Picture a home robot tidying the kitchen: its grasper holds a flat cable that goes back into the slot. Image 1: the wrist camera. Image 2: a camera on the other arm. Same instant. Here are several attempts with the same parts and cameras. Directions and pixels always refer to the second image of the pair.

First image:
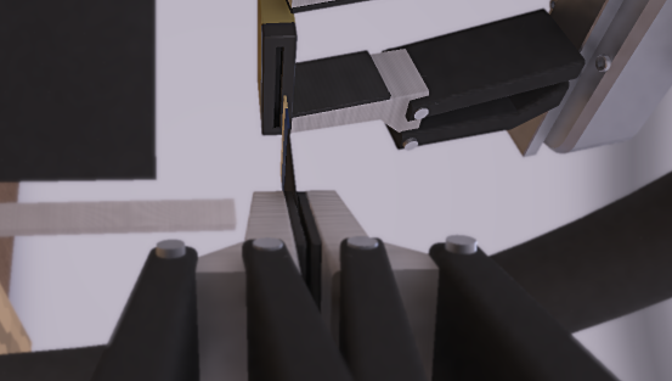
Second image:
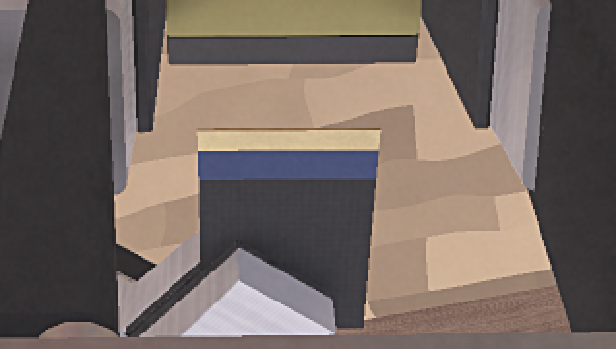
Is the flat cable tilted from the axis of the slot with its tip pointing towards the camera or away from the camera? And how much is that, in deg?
0°
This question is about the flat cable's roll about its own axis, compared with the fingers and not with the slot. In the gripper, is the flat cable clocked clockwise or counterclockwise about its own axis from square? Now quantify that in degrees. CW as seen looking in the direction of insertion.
0°
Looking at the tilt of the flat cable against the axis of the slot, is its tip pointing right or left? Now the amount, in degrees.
0°
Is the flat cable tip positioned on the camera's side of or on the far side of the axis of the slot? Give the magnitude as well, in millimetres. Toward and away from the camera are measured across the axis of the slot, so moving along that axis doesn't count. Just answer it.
0 mm
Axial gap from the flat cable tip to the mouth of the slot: 15 mm

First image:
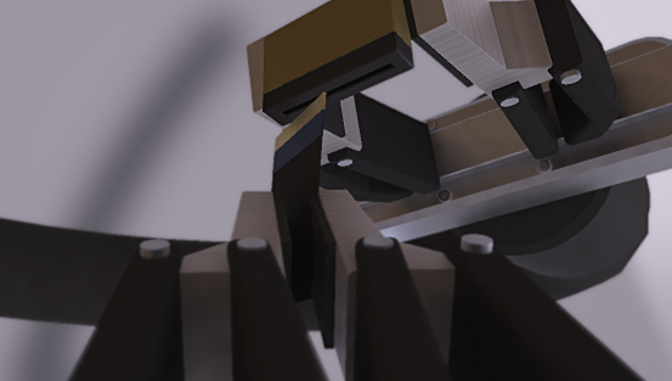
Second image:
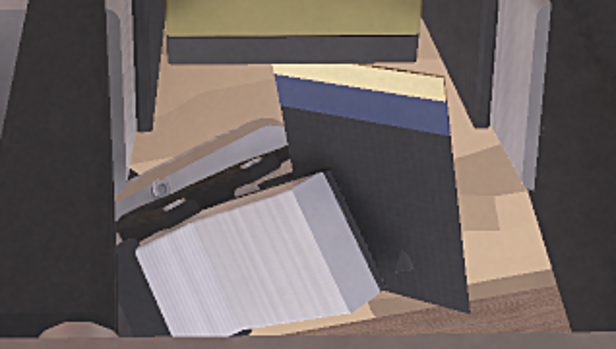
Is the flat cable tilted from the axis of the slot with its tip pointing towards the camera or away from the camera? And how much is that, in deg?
Away, 4°
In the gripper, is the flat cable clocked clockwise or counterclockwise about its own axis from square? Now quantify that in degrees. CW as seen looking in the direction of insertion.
Clockwise, 19°
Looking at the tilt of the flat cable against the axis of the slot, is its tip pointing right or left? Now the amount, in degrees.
Left, 10°
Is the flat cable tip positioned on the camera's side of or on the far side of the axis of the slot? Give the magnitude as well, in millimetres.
Far side, 2 mm
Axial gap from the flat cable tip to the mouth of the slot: 3 mm

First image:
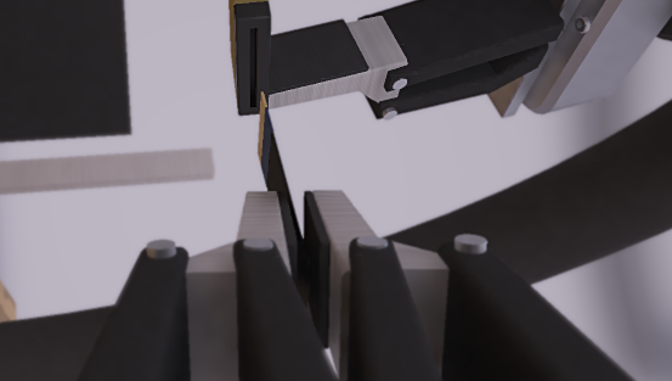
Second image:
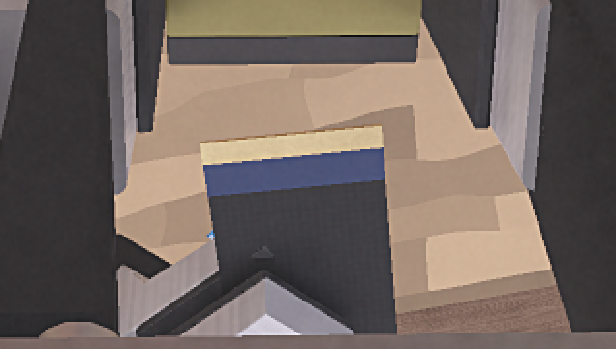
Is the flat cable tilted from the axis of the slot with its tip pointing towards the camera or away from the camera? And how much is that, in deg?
Away, 6°
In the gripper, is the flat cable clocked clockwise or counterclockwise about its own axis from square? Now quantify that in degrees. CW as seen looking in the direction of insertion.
Clockwise, 1°
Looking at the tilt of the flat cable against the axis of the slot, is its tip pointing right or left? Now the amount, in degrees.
Left, 7°
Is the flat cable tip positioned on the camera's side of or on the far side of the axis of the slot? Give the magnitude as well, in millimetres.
0 mm
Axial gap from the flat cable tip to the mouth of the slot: 16 mm
